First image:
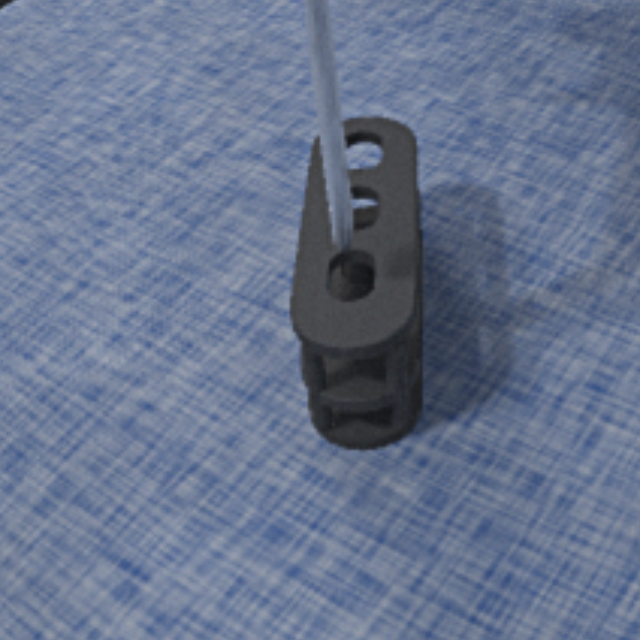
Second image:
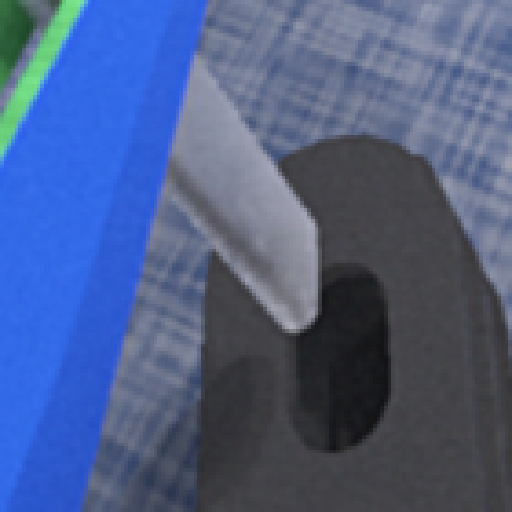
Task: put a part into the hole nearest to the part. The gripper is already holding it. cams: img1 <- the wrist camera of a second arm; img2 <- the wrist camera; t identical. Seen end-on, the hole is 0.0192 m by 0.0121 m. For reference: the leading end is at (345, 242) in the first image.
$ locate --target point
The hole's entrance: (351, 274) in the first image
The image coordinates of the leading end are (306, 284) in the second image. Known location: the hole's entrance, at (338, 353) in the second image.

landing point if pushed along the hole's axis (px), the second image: (336, 323)
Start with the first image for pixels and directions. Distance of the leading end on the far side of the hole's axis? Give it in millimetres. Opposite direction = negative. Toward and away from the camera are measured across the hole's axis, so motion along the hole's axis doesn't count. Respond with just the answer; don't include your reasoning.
-3.2
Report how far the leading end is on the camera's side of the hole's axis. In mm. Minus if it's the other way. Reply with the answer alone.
3.2
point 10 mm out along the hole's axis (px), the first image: (347, 244)
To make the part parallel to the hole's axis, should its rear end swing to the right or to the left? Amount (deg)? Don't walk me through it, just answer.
0°
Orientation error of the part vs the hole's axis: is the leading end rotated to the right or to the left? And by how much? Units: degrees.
0°
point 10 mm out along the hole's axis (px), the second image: (315, 326)
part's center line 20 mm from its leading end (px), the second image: (255, 217)
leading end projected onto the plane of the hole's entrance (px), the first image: (350, 283)
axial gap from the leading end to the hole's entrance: 13.5 mm
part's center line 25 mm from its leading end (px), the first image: (334, 158)
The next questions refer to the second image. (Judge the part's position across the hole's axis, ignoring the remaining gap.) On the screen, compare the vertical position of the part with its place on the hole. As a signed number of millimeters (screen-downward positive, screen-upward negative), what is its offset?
-3.2 mm
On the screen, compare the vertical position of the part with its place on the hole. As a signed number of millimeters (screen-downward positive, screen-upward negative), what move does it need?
+3.2 mm
